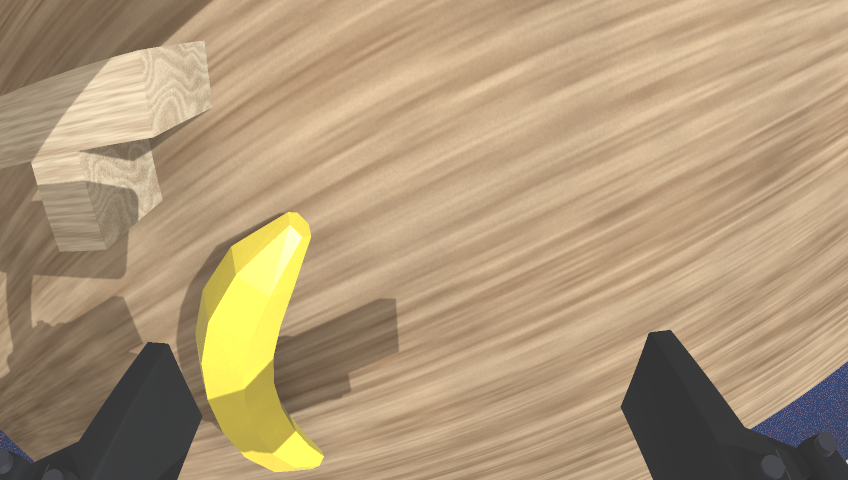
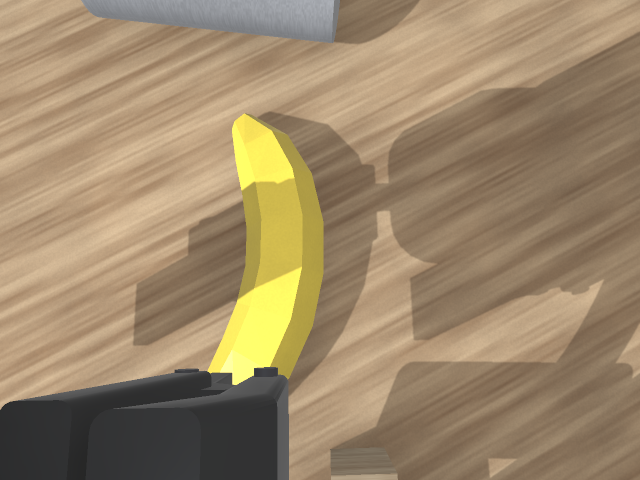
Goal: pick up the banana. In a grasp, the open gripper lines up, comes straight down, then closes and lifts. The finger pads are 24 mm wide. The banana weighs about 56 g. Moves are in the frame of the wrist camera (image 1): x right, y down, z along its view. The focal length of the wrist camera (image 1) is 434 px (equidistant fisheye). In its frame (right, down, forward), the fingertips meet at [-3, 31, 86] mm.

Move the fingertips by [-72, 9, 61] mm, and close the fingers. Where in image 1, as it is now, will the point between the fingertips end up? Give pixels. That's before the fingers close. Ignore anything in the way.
[222, 347]

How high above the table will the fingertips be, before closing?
8 mm

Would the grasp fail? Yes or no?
No

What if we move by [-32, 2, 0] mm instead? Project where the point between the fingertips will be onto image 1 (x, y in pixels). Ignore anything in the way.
[261, 394]

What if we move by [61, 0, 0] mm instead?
[674, 375]

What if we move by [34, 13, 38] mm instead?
[525, 387]

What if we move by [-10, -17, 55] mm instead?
[383, 284]
